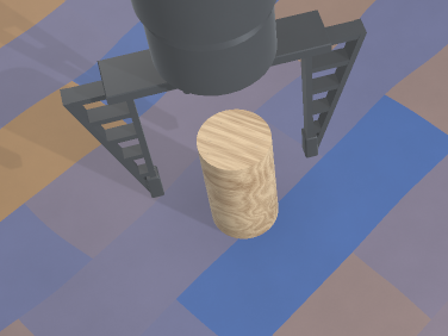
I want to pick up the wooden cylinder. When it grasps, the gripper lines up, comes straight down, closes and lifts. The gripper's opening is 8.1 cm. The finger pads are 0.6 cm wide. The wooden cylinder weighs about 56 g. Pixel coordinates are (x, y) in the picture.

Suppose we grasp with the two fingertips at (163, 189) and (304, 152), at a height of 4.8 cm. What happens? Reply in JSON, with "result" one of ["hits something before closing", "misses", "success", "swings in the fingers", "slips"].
{"result": "success"}
